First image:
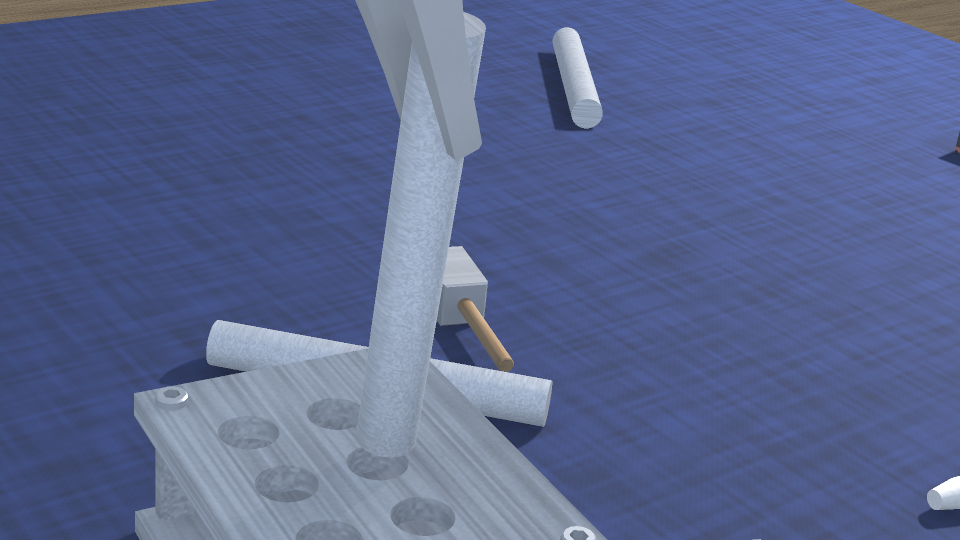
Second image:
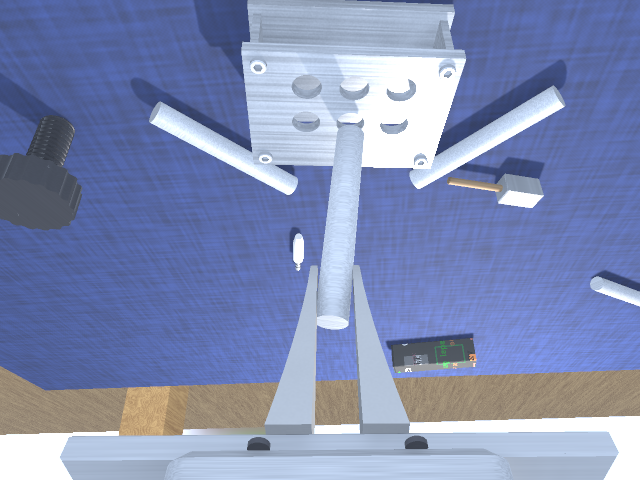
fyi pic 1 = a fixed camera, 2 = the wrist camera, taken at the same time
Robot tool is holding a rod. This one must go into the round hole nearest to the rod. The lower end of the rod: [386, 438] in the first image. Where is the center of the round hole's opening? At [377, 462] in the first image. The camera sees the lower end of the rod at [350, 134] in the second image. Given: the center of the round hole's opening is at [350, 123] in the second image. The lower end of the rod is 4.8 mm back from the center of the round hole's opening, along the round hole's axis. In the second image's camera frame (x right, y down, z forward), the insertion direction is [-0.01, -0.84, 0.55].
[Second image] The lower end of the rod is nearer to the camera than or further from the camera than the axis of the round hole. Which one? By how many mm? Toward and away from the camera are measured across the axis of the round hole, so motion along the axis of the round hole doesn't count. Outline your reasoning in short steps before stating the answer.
The second image: tip at [350, 134], round hole at [350, 123]
The first image: tip at [386, 438], round hole at [377, 462]
Let g be the gap along the axis, d the offset away from the second image's camera, and s the offset to the right in the second image
s ≈ -0.1 mm
In the second image it looks 4.4 mm out along the axis: 0.7 g + 0.71 d = 4.4
In the first image it looks 1.2 mm across the axis (right is positive): 0.81 d - 0.58 s = 1.2
Solving: g = 4.9 mm, d = 1.4 mm
So: 1.4 mm further

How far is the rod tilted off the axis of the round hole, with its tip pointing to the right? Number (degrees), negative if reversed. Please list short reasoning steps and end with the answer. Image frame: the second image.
Tip at [350, 134]
50 mm back along its center line: [339, 239]
If it were straight, that would be at [355, 240]
The difference has a component of 15.6 px to the left
At about 2.89 px/mm, that's 15.6 / 2.89 = 5.4 mm
Its rear end leans asin(5.4 / 50) = 6° that way, so its tip points to the right
So: +6
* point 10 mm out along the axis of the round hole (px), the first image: [381, 415]
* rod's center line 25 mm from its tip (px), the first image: [403, 324]
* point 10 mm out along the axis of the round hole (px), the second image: [351, 141]
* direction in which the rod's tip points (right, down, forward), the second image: [0.10, -0.84, 0.54]
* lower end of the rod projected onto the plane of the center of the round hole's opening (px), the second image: [350, 125]
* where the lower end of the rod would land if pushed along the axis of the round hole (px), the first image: [384, 460]

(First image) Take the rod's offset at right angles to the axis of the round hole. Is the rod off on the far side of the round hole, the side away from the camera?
Yes

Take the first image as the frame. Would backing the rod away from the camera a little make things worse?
Yes
